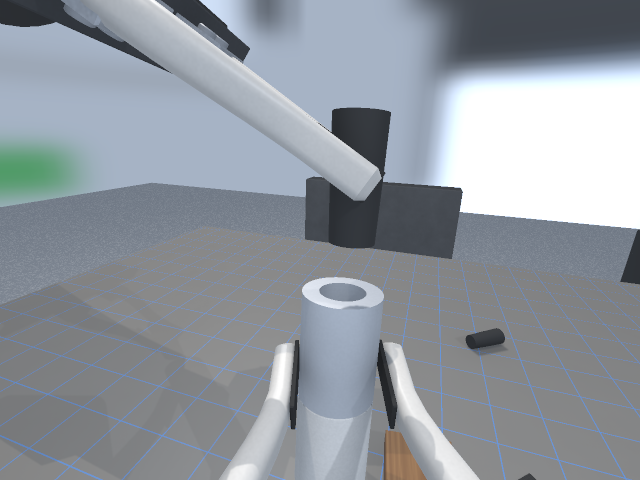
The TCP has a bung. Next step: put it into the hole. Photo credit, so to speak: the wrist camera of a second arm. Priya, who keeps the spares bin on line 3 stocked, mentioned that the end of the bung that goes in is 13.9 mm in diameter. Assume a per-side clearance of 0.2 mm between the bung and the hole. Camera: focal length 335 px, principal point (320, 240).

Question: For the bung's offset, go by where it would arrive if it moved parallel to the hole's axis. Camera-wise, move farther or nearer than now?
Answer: Farther

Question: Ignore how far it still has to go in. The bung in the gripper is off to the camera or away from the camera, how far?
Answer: To the camera, 5.2 mm.
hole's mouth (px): (342, 291)
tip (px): (351, 242)
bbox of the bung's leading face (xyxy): [328, 236, 374, 248]
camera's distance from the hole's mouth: 10.3 cm
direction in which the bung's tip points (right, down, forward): [-0.05, 0.97, 0.24]
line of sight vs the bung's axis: 76°
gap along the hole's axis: 16.9 mm
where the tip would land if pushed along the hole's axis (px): (347, 298)
